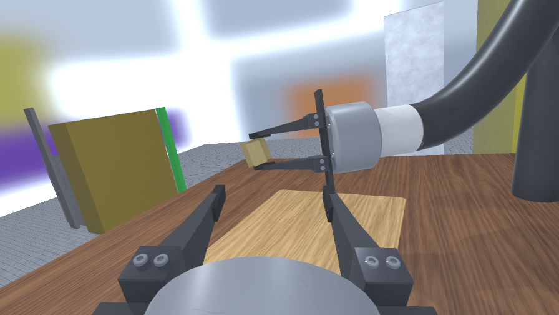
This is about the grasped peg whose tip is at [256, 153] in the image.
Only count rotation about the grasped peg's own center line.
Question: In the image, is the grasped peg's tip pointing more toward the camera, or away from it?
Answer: toward

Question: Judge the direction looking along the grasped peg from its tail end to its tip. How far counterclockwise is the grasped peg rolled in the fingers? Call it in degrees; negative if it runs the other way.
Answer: -14

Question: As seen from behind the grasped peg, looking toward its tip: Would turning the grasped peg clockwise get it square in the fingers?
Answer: no

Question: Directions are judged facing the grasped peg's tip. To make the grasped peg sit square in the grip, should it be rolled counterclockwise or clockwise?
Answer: clockwise

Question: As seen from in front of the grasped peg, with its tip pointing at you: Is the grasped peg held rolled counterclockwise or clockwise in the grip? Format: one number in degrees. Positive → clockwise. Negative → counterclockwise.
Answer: -14
